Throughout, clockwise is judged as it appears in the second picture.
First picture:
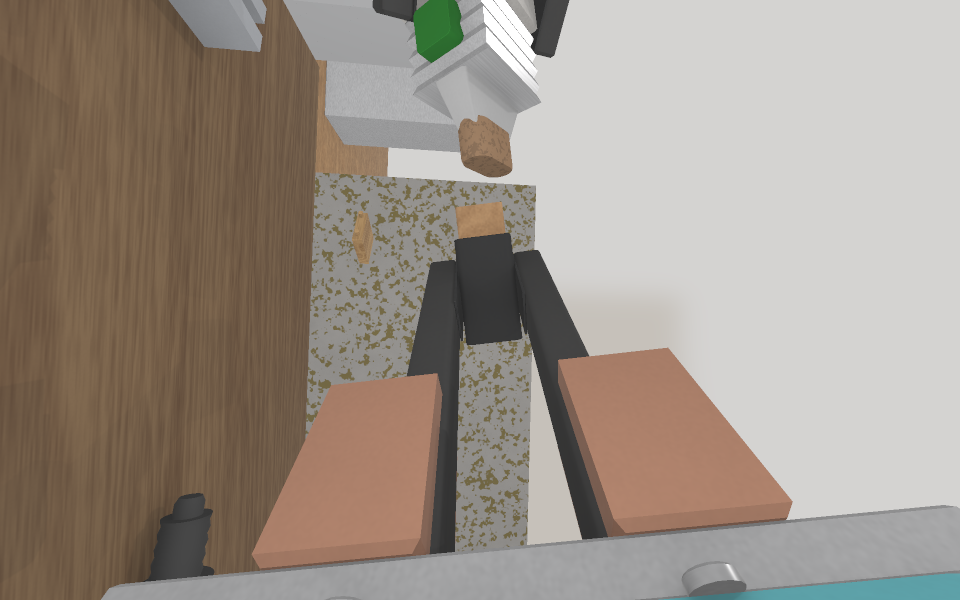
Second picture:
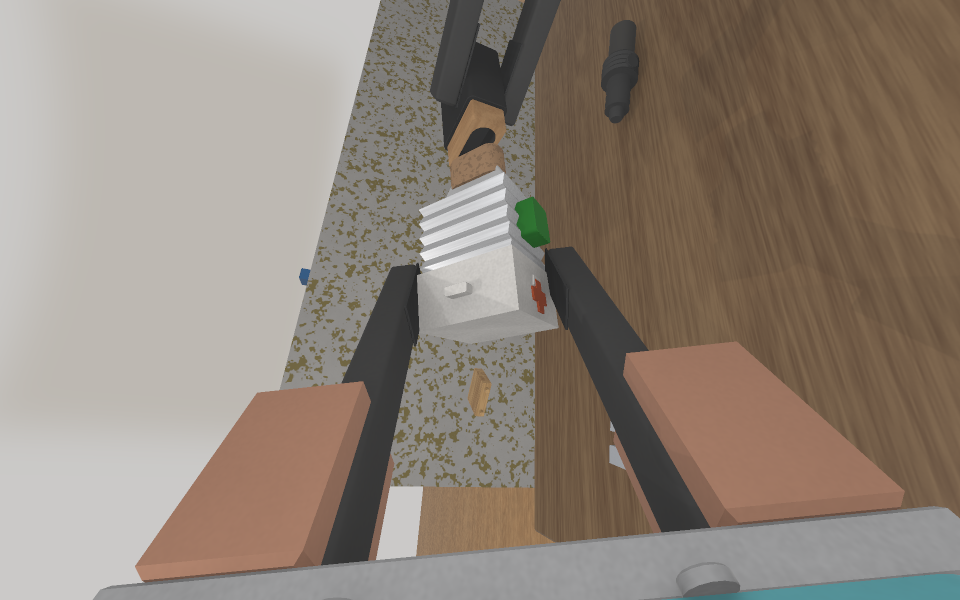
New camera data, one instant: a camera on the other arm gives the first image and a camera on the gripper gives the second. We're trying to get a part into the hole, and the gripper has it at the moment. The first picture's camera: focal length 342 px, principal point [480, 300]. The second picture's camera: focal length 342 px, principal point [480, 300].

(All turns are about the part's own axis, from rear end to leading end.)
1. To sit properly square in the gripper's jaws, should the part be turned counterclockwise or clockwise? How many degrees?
Clockwise, 28°
